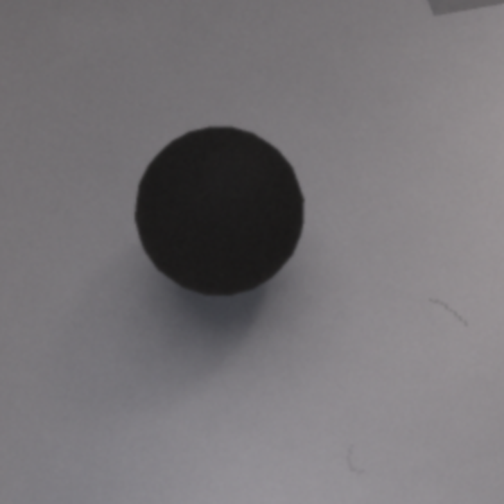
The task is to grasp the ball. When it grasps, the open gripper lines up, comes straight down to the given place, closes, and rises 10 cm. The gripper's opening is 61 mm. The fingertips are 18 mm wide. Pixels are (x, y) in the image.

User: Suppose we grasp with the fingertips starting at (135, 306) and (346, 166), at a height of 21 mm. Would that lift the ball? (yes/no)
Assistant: yes
